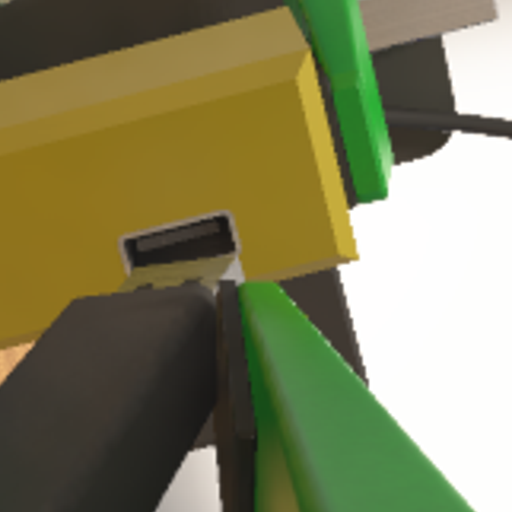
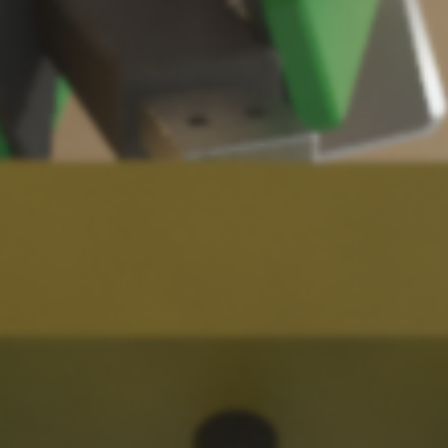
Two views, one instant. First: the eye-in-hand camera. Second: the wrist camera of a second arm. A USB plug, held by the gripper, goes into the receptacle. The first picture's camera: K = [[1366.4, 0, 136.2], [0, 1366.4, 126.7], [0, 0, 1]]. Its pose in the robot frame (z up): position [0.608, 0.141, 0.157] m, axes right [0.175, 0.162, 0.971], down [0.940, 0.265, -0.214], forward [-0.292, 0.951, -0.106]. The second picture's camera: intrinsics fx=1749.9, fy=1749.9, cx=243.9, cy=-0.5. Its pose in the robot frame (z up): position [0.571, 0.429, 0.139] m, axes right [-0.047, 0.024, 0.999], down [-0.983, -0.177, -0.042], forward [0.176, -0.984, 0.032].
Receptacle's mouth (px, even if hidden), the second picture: (237, 240)
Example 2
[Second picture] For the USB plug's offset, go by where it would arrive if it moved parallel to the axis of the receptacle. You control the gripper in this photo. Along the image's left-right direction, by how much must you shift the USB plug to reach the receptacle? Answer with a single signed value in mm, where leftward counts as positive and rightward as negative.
+1.1 mm
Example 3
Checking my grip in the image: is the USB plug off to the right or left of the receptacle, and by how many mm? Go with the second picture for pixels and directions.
Right, 1.1 mm
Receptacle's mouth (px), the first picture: (179, 246)
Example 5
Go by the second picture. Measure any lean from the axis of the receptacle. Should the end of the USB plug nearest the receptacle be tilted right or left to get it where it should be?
left
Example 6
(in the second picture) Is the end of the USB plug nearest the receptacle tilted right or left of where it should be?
right
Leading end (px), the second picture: (250, 169)
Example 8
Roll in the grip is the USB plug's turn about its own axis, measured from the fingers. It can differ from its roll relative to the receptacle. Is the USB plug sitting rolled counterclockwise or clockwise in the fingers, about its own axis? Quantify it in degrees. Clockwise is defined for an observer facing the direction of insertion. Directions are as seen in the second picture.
17° counterclockwise
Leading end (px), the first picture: (190, 280)
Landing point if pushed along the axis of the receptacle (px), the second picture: (251, 257)
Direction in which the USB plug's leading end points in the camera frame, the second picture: [0.36, 0.36, -0.86]
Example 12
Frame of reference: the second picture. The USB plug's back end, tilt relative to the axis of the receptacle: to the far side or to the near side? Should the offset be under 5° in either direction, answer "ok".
ok
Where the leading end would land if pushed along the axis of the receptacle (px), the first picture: (185, 231)
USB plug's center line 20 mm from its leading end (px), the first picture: (122, 376)
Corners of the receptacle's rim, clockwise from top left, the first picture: (122, 240), (226, 213), (237, 251), (133, 278)
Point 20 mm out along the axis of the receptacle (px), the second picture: (238, 119)
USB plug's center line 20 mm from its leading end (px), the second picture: (172, 75)
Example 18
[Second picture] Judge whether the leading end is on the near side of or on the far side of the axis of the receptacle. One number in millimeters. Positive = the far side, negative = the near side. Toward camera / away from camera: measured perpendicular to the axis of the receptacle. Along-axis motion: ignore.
1.5
